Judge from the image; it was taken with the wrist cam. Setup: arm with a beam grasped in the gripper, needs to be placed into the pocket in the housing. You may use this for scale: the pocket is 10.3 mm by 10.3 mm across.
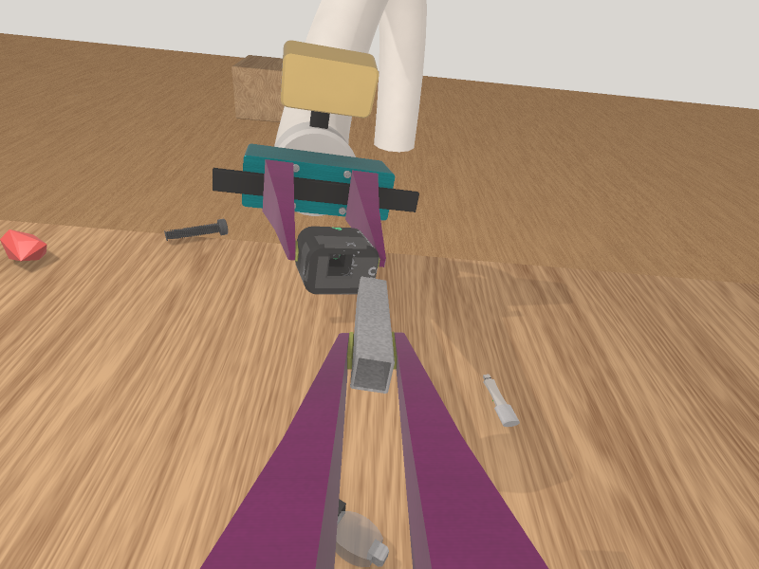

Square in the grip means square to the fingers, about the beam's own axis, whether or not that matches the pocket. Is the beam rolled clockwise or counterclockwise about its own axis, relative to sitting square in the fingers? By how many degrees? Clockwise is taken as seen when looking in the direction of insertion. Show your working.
Across its tip, its midline runs from [358, 288] to [384, 292]
Square in the fingers, that would run from [358, 290] to [384, 290]
So it's rolled about 10° clockwise
Answer: 10° clockwise

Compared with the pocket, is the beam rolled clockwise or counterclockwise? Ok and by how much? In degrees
2° clockwise

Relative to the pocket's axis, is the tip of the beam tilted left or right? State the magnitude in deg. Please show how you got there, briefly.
Tip at [371, 290]
50 mm back along its center line: [372, 354]
If it were straight, that would be at [425, 370]
The difference has a component of 51.6 px left
At about 3.37 px/mm, that's 51.6 / 3.37 = 15.3 mm
Its tail end leans asin(15.3 / 50) = 18° that way, so its tip points right
Answer: 18° right

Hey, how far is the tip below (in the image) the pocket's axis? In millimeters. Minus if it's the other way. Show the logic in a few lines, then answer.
Tip at [371, 290], pocket at [340, 266]
Gap along the axis ≈ 29.4 mm
Pushed straight in, it lands at [350, 259]
Its miss has a component of 5.7 px up in the image
Scale that way ≈ 2.08 px/mm
Offset = 5.7 / 2.08 = 2.7 mm
Answer: -2.7

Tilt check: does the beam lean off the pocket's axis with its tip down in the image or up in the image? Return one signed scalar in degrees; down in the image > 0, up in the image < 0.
9

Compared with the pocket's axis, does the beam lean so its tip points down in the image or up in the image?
Down

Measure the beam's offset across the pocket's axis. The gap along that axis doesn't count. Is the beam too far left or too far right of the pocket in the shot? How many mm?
Right, 4.4 mm

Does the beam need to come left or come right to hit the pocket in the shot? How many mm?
Left, 4.4 mm
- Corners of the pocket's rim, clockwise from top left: [330, 255], [353, 255], [350, 276], [327, 276]
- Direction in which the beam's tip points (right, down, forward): [-0.01, -0.35, 0.94]
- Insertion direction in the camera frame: [-0.32, -0.46, 0.83]
